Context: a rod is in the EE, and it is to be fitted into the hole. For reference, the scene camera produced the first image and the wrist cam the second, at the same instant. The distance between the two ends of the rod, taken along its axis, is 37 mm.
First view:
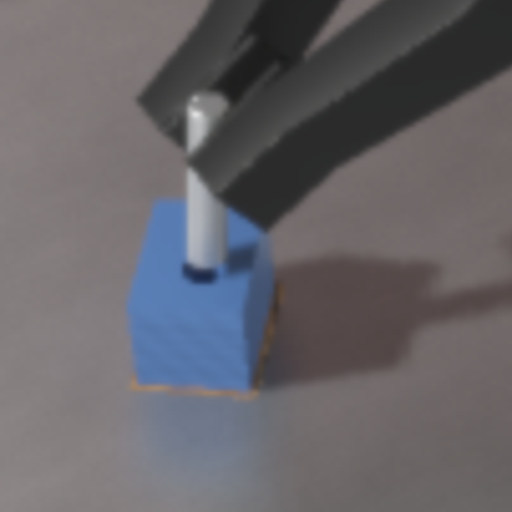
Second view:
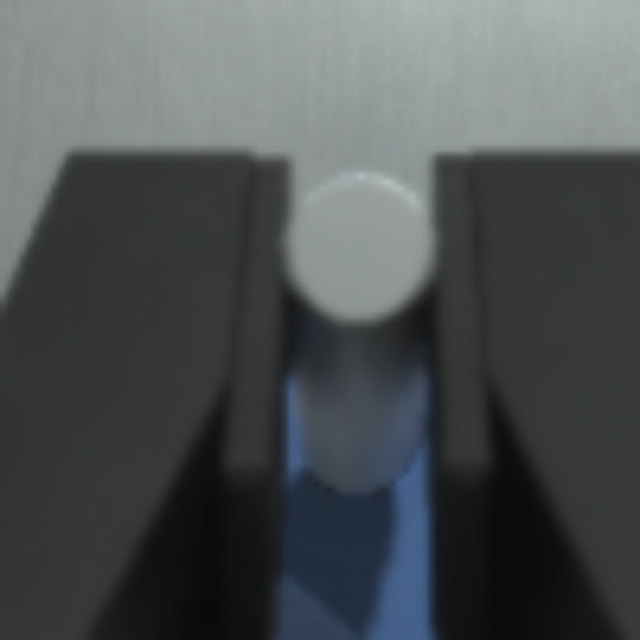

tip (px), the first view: (206, 256)
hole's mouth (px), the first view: (203, 268)
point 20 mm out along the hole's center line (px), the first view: (195, 191)
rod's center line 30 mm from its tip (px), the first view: (208, 133)
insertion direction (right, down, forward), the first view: [0.07, 0.79, 0.60]
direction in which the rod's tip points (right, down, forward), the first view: [-0.02, 0.82, 0.57]
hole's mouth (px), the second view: (358, 428)
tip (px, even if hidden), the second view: (358, 428)
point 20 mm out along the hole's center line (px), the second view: (361, 305)
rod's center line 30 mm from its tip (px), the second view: (359, 289)
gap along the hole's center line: 2.7 mm
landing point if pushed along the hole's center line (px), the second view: (357, 444)
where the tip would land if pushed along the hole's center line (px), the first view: (208, 267)
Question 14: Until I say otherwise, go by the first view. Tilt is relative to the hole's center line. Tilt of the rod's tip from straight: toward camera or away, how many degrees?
Toward, 2°
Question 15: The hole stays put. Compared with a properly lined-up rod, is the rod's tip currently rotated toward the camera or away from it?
The tip is rotated 2° toward the camera.
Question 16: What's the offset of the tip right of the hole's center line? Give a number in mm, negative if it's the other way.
0.9
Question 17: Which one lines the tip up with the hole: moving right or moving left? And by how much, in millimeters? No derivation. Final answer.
left, 0.9 mm
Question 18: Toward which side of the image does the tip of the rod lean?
Left
